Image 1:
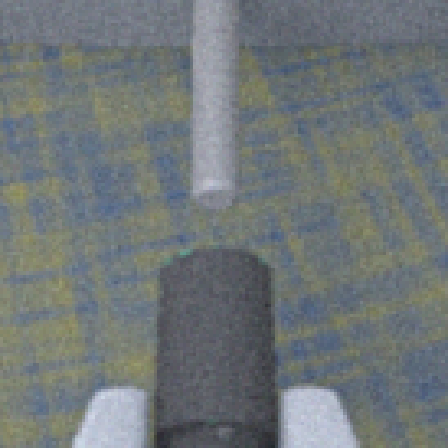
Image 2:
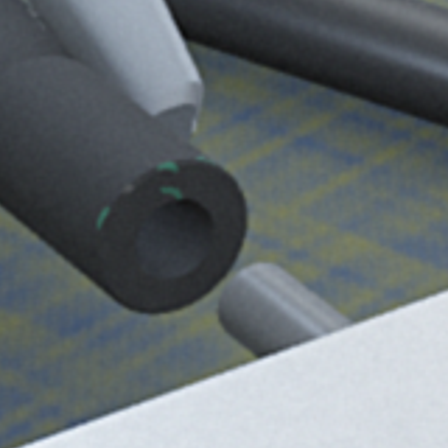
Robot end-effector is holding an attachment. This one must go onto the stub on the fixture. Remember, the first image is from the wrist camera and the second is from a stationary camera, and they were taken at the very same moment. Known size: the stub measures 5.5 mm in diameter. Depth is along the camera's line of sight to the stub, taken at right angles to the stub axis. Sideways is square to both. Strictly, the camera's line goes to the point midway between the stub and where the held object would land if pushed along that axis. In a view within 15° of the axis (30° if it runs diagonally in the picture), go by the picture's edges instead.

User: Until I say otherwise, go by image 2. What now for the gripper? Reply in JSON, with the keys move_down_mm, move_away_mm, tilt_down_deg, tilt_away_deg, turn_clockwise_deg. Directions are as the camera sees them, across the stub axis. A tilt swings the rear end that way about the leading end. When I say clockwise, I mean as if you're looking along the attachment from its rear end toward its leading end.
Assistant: {"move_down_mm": 0.0, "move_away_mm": 0.0, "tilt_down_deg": 0, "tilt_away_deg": 0, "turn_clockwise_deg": 0}
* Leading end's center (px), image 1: (215,272)
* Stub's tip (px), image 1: (215,198)
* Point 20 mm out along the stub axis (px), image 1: (215,357)
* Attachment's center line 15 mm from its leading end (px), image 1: (215,398)
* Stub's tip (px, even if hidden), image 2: (249,296)
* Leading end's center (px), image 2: (175,239)
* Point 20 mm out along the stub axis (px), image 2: (102,181)
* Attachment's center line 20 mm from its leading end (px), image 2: (36,130)
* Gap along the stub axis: 9.7 mm
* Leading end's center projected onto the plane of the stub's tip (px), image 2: (249,296)
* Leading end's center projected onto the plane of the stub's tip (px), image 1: (215,198)
